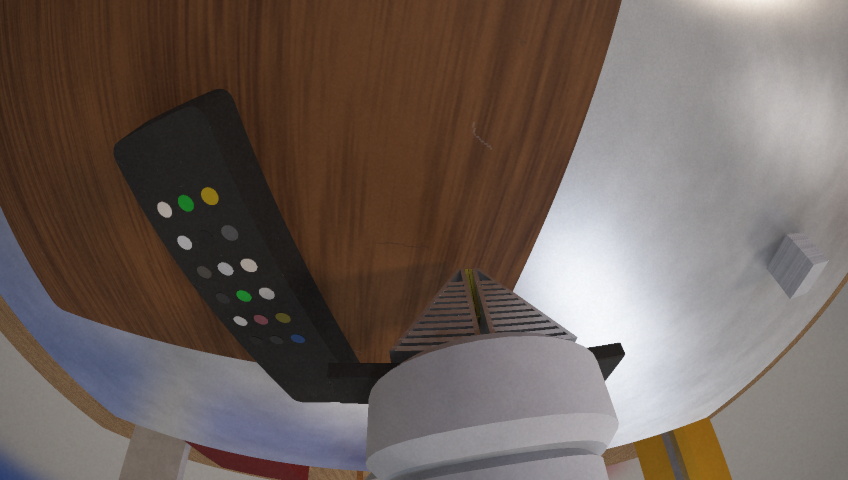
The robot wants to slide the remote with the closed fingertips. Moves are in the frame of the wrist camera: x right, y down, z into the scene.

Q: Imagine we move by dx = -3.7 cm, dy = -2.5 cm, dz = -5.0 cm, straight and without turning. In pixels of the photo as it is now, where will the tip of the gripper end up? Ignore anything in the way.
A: [354, 213]

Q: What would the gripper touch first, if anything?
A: Nothing

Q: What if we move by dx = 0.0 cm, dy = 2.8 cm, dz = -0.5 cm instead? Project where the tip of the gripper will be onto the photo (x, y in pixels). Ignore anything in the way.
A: [467, 348]

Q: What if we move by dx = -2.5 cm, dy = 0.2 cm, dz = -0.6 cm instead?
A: [406, 287]

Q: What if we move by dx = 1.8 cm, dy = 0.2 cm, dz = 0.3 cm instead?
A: [507, 283]

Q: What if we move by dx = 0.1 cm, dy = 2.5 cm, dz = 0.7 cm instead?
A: [466, 334]
